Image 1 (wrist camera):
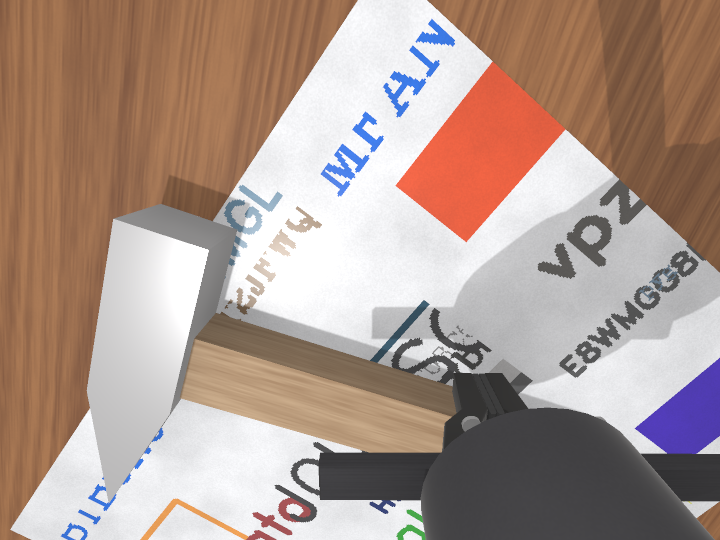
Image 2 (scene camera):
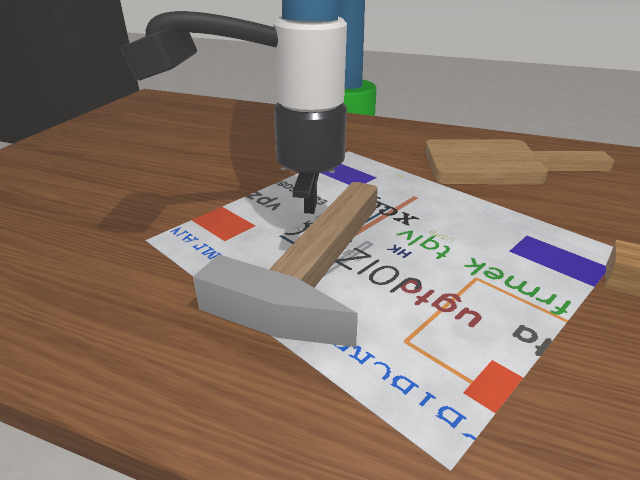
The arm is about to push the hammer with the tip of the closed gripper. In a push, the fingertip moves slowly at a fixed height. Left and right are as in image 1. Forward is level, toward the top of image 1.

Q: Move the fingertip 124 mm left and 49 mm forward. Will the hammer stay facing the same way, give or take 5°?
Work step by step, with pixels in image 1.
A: The push goes from (477, 382) to (149, 265).
In image 1, it goes mostly left.
The center of mass is at (180, 345). Projected to the push's height, it's at (175, 351).
The push's line passes above the center of mass.
Pushing left, above the center of mass, turns it counterclockwise.
Answer: No.
